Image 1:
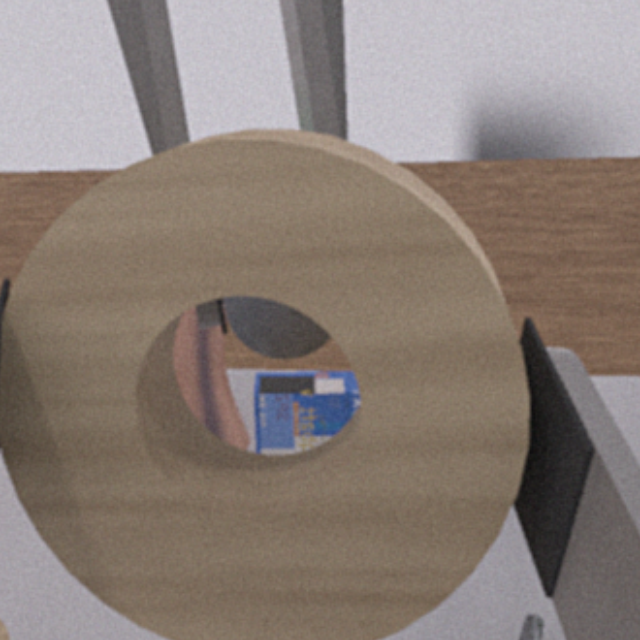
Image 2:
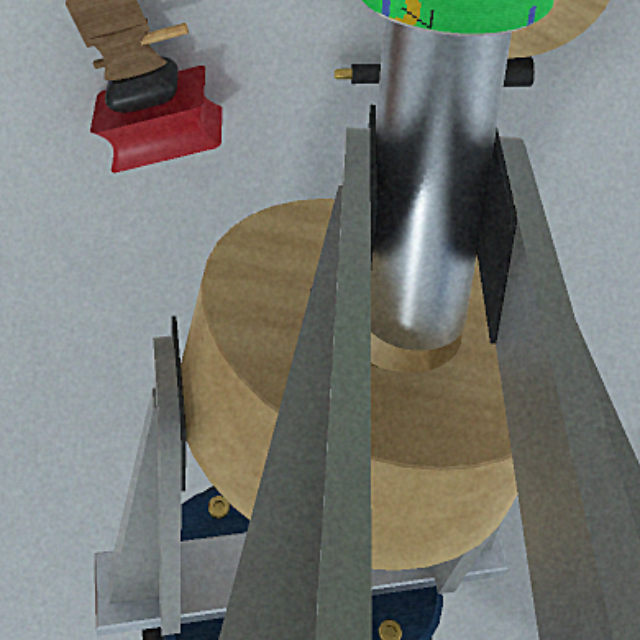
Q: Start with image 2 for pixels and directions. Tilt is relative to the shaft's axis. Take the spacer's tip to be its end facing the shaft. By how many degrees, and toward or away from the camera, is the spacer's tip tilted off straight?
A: 2.9 degrees, away from the camera.
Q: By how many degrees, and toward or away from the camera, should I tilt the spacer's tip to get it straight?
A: 2.9 degrees, toward the camera.
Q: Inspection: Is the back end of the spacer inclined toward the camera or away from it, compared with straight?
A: The back end is inclined 2.9° toward the camera.
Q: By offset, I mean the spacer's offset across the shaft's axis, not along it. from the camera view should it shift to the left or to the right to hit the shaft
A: to the right
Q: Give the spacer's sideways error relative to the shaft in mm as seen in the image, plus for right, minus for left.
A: -3.7 mm
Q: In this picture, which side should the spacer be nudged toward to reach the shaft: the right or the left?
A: It should be nudged toward the right.
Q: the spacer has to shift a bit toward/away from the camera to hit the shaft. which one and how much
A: toward, 5.1 mm
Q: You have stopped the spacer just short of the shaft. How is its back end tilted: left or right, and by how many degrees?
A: Left, 11.4°
